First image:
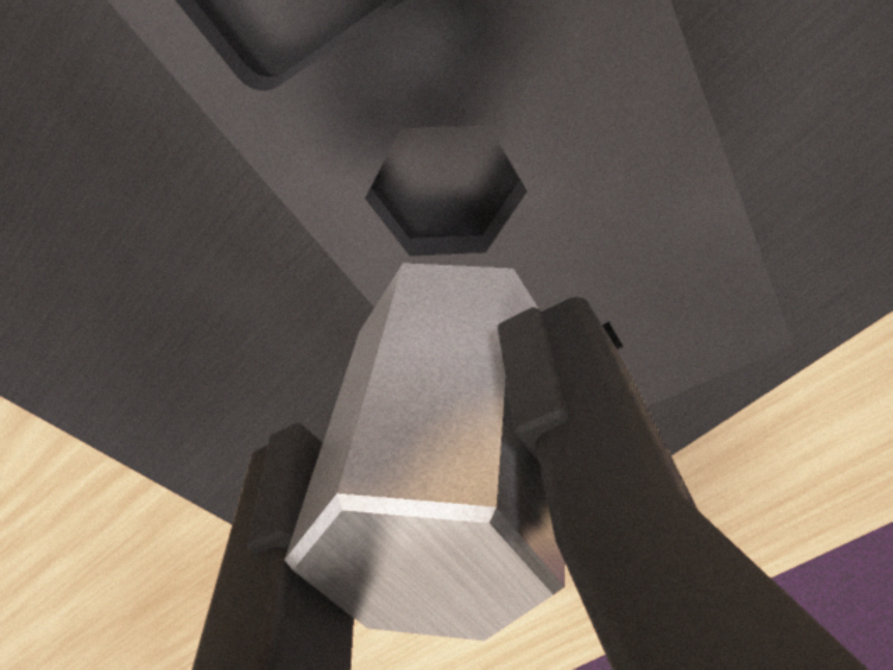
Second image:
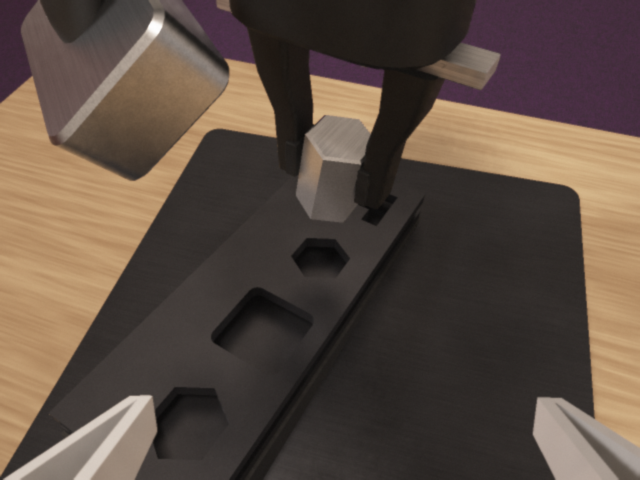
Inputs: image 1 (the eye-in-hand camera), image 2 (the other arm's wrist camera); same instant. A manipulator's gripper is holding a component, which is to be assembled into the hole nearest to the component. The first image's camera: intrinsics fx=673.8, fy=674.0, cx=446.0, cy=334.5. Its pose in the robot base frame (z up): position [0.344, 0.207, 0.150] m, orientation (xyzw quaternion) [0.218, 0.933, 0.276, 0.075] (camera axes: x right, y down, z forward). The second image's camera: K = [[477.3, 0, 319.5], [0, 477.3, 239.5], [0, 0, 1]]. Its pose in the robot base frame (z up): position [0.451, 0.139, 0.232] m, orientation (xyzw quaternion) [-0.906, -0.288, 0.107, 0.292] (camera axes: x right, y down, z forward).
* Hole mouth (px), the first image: (446, 194)
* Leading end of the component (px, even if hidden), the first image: (459, 333)
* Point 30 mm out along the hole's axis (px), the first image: (455, 289)
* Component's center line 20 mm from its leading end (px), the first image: (442, 440)
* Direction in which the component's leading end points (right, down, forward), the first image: [0.12, -0.65, 0.75]
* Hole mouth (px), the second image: (320, 257)
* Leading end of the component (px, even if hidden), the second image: (327, 200)
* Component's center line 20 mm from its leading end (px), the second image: (334, 169)
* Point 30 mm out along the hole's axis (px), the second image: (323, 215)
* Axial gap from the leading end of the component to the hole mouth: 39 mm
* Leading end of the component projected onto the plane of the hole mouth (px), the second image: (323, 256)
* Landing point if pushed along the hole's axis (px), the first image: (446, 201)
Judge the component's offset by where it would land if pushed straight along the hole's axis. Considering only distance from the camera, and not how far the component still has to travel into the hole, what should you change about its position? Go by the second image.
Move it closer to the camera
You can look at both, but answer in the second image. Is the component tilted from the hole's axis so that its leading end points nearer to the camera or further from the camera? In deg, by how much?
7.4° further
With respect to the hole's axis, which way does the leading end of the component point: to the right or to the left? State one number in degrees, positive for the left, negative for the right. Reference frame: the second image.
6.1
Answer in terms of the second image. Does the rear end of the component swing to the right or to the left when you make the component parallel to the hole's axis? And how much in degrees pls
6.1° left
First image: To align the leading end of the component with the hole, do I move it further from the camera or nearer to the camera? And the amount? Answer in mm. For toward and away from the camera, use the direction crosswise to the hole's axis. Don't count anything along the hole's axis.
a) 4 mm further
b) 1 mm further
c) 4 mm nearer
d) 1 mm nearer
d
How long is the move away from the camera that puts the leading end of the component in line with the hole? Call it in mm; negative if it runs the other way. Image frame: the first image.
-1
